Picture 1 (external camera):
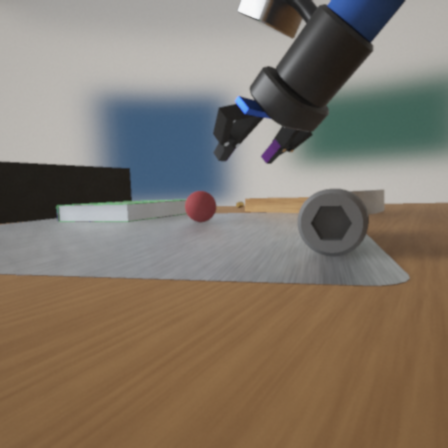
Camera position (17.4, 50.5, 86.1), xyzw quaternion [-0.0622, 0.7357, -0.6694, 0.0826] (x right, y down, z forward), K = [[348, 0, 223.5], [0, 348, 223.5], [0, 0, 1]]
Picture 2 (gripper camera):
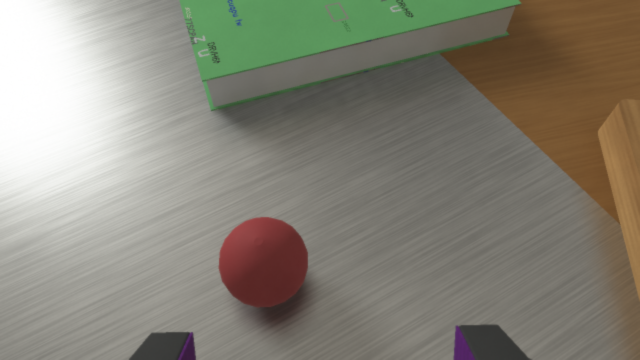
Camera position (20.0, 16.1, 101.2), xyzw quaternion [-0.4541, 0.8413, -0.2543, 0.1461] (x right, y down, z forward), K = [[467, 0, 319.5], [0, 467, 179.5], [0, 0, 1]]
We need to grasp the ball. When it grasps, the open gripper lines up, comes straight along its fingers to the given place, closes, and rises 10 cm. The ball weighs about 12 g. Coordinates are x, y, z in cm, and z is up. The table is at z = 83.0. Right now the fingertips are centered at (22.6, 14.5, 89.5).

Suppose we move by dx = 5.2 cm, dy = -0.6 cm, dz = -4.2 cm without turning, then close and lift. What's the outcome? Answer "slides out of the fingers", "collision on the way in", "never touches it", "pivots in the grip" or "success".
success
